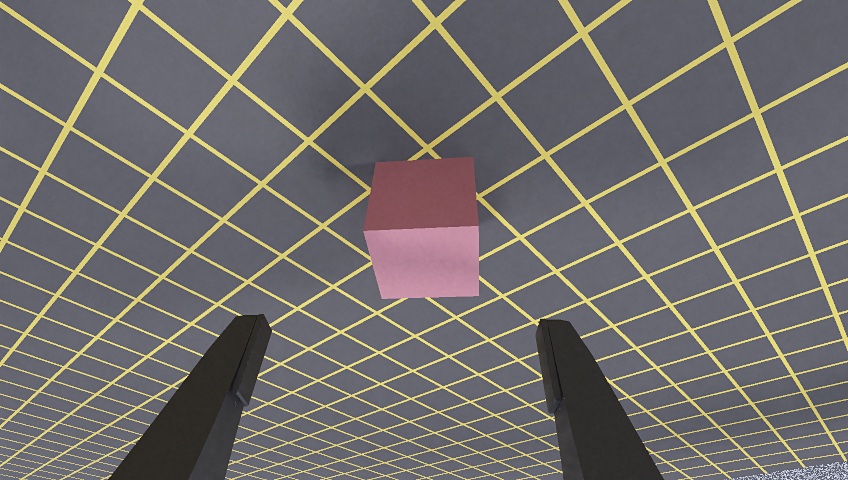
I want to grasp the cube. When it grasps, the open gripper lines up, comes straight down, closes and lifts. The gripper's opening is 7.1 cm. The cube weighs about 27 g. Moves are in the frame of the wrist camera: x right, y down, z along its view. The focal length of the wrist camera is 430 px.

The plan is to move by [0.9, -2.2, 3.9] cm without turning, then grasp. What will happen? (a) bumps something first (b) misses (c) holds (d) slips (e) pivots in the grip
c

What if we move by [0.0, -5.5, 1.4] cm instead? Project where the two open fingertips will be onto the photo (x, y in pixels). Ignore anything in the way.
[285, 129] and [524, 128]
